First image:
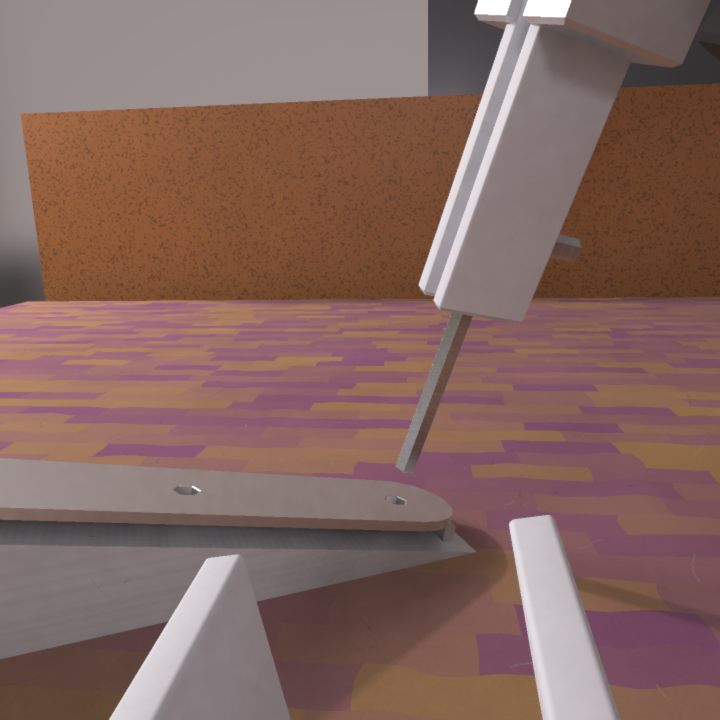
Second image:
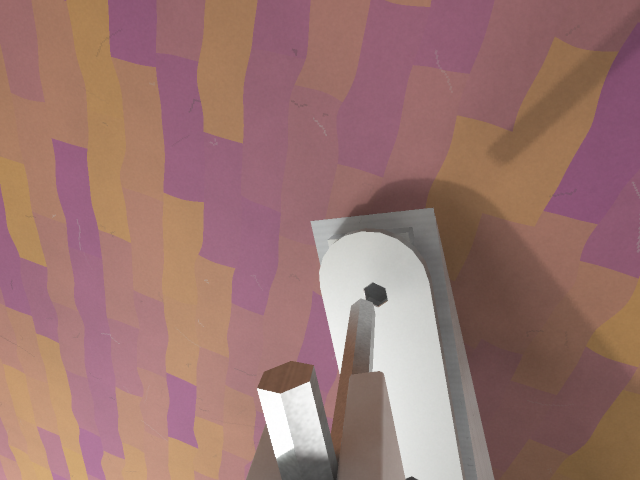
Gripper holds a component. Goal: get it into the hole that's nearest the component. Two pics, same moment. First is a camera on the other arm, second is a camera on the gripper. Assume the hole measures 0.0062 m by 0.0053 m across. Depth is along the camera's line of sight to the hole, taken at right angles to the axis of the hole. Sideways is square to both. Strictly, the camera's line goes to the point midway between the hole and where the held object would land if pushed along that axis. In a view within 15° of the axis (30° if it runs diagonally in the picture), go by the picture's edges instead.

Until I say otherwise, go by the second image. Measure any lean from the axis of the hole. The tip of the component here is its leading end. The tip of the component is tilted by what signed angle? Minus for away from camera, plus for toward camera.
-10.7°

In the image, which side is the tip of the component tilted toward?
Left

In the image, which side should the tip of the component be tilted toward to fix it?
Right
